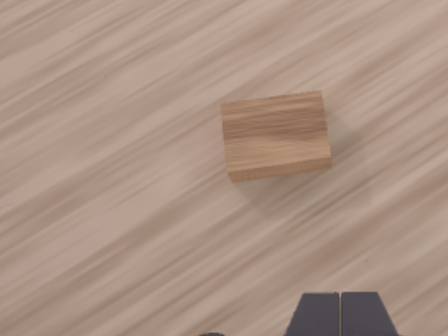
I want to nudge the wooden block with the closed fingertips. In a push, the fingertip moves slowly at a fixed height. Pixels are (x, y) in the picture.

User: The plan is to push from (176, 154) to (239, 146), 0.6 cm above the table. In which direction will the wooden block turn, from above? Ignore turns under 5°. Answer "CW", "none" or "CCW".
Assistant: none
